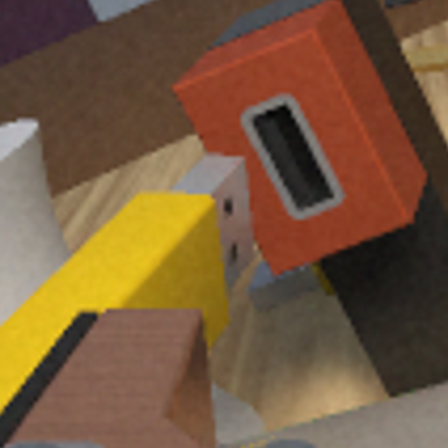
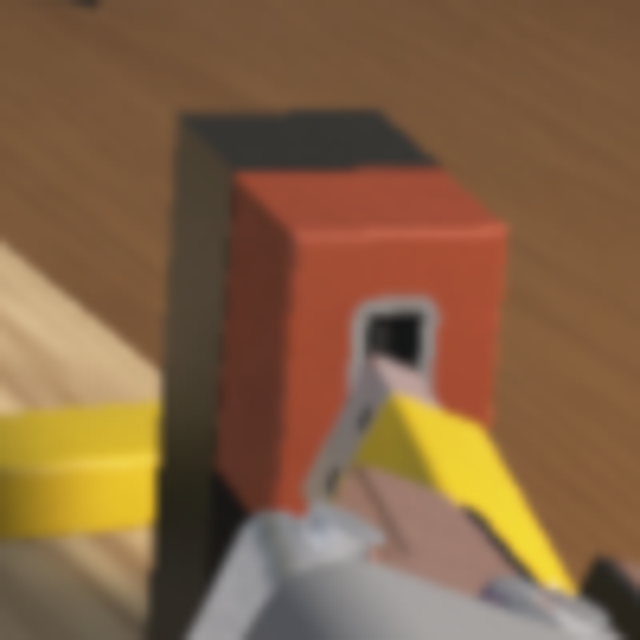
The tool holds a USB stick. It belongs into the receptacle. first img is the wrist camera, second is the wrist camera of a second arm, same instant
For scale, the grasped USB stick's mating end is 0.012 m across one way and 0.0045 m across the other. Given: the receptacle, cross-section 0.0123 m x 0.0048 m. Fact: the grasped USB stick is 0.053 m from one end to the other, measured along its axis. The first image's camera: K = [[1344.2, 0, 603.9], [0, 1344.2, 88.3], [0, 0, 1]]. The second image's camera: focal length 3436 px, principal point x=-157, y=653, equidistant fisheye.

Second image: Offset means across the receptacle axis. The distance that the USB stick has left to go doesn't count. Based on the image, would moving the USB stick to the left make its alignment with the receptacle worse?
Yes
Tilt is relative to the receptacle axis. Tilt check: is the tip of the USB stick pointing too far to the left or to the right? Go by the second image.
right
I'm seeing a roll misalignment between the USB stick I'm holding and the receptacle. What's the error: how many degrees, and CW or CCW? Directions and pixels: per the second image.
22° CW
